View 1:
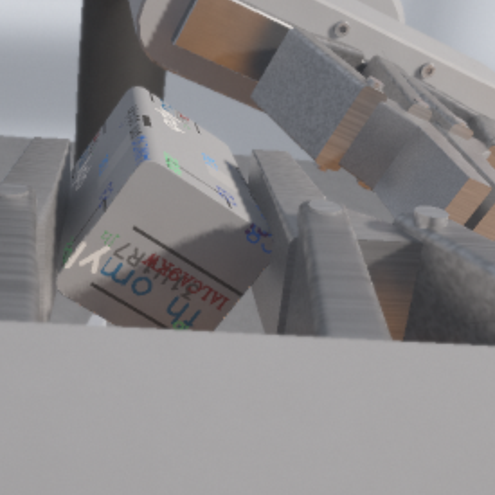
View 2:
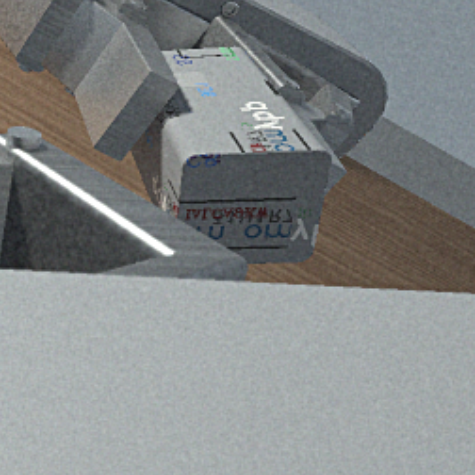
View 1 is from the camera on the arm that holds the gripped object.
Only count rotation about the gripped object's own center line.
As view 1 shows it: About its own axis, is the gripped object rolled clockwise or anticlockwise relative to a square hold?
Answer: clockwise
